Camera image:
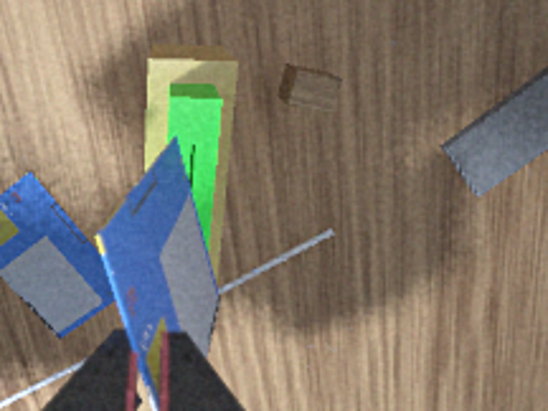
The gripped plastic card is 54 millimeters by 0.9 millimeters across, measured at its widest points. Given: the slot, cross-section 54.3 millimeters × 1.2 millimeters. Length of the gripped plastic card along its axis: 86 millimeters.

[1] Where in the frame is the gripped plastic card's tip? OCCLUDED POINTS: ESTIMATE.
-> (198, 221)
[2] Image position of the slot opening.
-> (187, 224)
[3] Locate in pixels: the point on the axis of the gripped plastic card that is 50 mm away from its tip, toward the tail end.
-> (172, 289)
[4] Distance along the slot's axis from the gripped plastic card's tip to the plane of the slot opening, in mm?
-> Can't tell exactly from this far: probably 1 to 24 mm. A closer look would help.
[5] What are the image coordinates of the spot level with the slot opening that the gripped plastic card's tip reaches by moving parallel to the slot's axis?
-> (195, 201)
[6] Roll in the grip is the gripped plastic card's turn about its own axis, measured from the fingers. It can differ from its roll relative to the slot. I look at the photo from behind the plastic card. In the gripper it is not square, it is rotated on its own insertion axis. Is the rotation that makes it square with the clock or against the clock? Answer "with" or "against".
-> with
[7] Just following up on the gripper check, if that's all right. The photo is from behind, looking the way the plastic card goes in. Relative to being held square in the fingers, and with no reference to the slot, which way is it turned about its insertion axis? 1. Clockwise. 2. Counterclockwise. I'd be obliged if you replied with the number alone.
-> 2
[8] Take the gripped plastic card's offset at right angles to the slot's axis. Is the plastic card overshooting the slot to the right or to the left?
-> right
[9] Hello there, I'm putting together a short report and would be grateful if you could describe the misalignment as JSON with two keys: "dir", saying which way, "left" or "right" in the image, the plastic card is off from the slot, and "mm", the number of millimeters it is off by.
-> {"dir": "right", "mm": 3.5}
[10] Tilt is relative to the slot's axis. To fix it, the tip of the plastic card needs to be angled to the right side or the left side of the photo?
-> It needs to be angled to the left side.
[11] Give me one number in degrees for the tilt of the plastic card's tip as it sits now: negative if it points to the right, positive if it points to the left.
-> -10°
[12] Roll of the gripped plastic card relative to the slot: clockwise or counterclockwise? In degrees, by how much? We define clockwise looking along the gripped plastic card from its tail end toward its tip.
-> counterclockwise, 19 deg
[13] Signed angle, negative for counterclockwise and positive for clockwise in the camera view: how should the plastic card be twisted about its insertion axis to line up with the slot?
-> 19°
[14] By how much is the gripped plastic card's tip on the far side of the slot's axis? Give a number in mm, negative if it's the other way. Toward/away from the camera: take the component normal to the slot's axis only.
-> -7.5
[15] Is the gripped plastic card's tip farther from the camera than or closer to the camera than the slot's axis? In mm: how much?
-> closer, 7.5 mm
